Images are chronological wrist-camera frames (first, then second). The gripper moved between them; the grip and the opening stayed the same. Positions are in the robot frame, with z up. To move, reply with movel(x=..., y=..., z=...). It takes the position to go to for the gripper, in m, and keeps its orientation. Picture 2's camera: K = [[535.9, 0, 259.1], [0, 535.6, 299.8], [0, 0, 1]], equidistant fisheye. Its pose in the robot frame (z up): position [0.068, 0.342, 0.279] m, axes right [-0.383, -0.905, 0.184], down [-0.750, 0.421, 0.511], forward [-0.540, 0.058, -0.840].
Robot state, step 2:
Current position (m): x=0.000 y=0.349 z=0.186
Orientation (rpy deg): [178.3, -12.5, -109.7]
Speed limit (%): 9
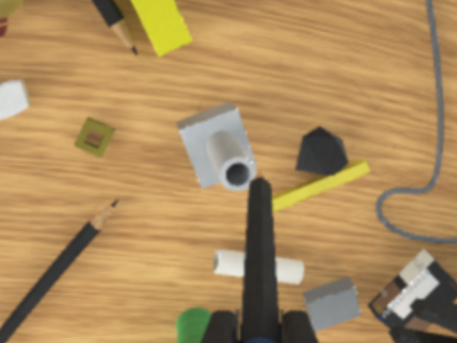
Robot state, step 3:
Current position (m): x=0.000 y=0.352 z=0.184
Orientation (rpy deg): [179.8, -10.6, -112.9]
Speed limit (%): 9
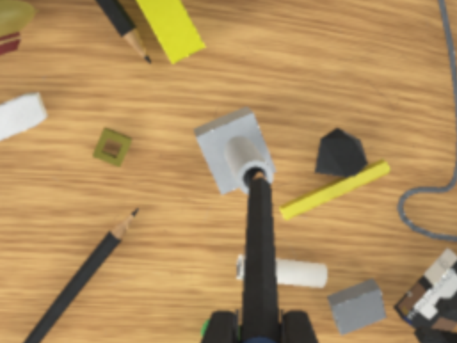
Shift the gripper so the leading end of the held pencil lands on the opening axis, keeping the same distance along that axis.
movel(x=-0.006, y=0.354, z=0.184)
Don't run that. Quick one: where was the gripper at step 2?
x=0.000 y=0.349 z=0.186
